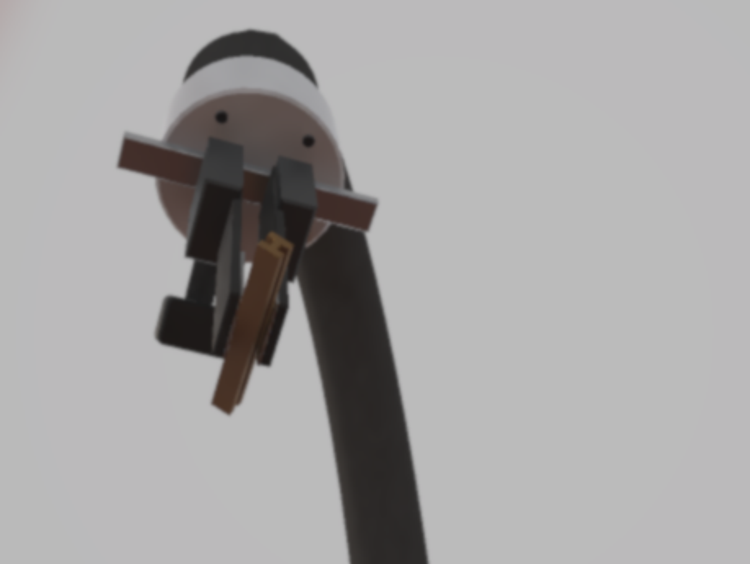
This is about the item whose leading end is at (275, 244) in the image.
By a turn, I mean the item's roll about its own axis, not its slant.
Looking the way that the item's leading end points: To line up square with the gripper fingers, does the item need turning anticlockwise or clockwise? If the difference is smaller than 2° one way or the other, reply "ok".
Clockwise
